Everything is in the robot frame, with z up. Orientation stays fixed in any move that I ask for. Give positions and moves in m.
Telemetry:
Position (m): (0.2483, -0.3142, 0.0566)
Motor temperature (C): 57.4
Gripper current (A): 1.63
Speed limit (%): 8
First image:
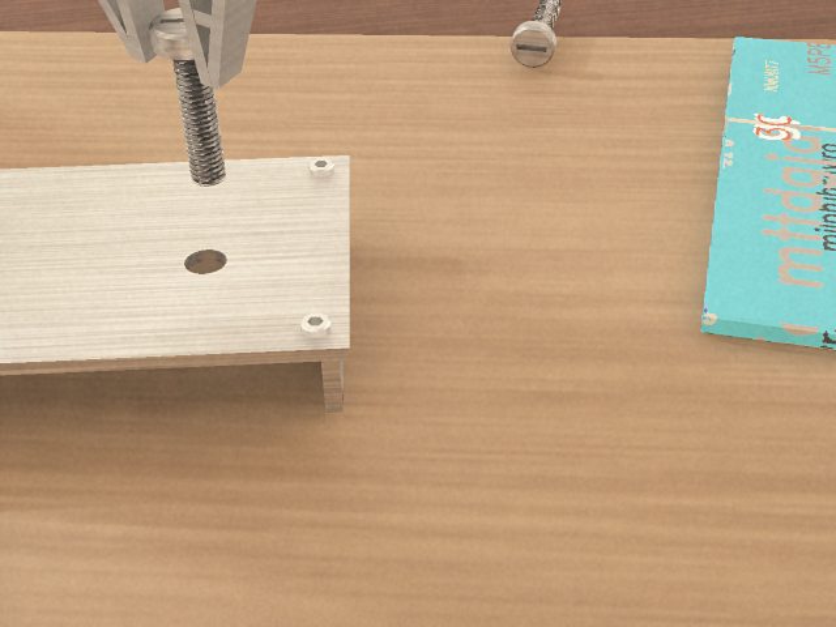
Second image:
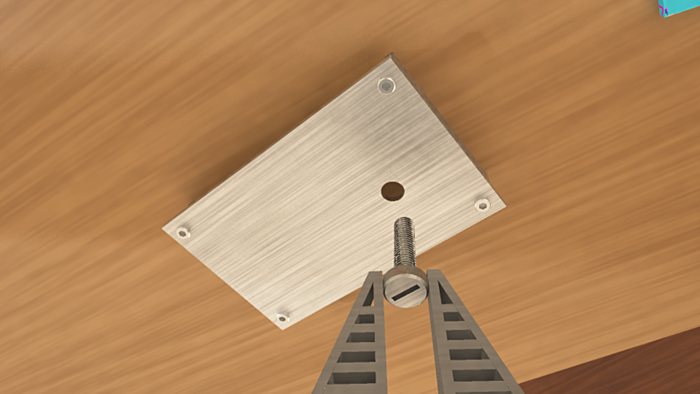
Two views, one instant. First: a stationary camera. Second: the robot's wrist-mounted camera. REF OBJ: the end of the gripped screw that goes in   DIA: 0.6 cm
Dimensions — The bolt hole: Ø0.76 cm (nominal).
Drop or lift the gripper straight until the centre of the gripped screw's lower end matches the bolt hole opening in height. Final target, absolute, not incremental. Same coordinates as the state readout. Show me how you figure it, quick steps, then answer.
Now at (0.2483, -0.3142, 0.0566)
Move by (0.0000, 0.0000, -0.0182)
x: 0.2483 + 0.0000 = 0.2483
y: -0.3142 + 0.0000 = -0.3142
z: 0.0566 - 0.0182 = 0.0384
So: (0.2483, -0.3142, 0.0384)
